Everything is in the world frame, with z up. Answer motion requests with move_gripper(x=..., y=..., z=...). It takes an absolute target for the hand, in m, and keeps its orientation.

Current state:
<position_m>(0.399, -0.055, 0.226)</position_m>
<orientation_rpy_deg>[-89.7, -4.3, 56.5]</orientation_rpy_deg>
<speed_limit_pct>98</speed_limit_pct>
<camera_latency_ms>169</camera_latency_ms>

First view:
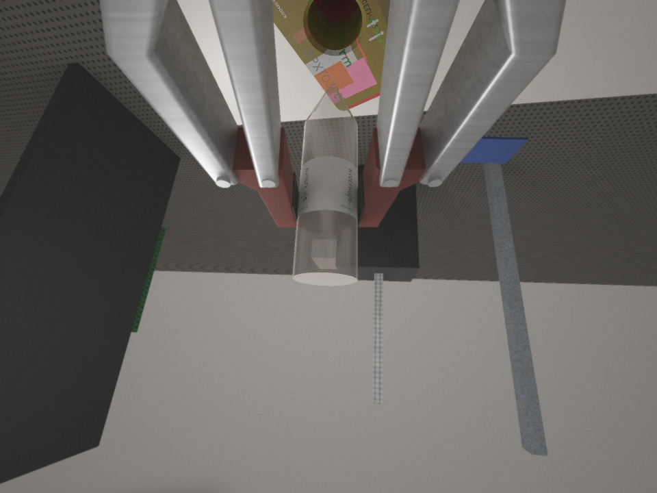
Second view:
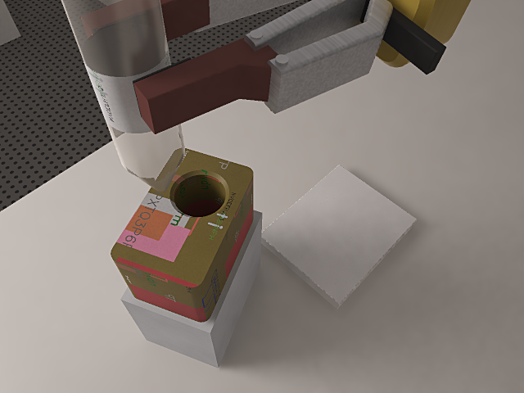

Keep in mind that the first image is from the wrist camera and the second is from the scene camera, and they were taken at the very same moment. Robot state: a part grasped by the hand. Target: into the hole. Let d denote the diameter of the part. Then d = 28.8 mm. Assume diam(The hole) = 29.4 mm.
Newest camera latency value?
169 ms

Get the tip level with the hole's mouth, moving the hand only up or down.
move_gripper(x=0.399, y=-0.055, z=0.202)
